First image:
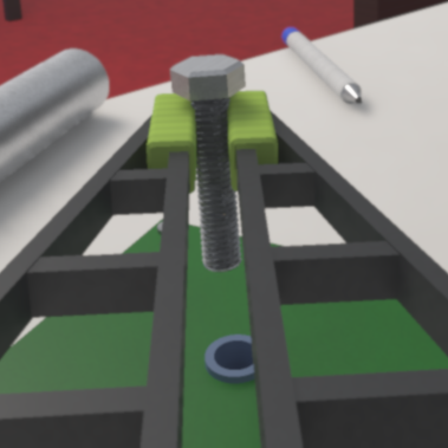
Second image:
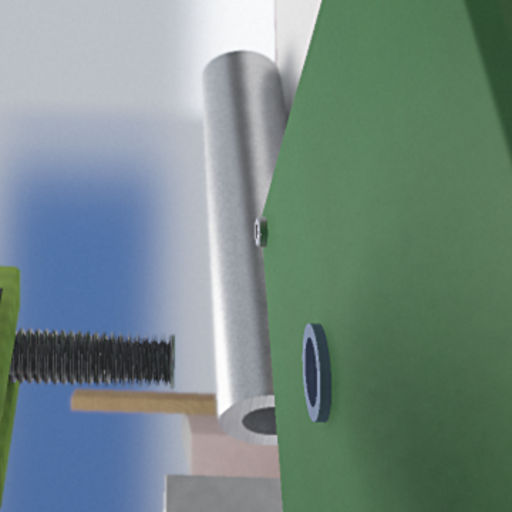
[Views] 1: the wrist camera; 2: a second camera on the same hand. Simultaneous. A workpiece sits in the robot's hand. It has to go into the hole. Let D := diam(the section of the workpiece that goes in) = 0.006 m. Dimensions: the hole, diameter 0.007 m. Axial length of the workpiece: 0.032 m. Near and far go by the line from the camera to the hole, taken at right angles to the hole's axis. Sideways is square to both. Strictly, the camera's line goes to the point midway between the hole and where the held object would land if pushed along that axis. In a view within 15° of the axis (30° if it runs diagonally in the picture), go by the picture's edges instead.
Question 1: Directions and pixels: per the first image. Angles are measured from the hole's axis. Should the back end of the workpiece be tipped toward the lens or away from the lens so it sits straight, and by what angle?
Toward the lens, 2°
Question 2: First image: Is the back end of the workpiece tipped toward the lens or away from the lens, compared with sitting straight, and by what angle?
Away from the lens, 2°
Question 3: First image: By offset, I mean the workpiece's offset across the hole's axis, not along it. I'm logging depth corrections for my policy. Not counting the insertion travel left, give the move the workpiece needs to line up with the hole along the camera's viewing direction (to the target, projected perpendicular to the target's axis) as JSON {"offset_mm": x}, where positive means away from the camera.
{"offset_mm": -2.2}
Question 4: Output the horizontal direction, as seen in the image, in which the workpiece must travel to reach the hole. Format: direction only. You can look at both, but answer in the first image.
right
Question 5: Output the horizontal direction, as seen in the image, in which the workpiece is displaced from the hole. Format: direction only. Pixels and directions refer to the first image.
left
